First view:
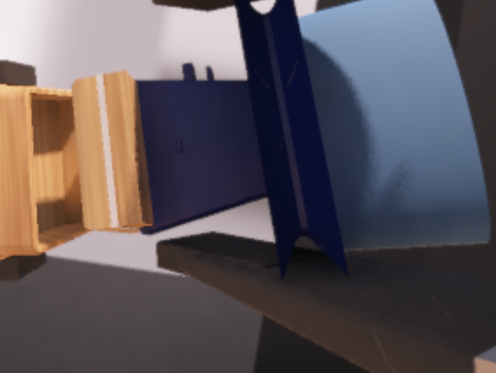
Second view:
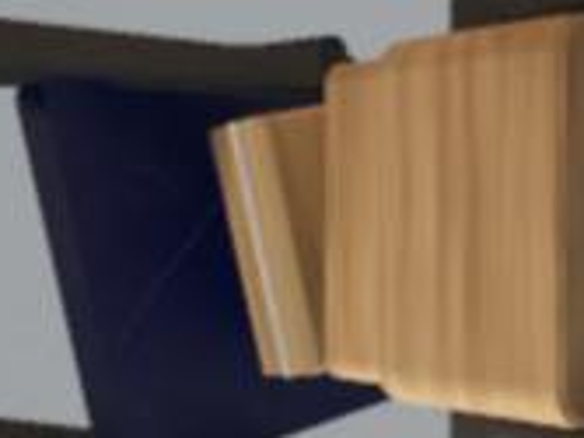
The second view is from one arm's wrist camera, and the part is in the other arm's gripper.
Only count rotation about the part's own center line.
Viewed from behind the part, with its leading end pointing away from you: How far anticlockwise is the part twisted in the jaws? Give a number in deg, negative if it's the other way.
-12
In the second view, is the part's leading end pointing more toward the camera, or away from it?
Toward
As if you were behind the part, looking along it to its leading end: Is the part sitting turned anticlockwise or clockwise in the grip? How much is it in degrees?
12° clockwise
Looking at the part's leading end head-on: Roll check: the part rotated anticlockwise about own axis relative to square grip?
Yes
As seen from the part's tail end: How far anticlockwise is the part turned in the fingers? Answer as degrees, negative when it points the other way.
-12
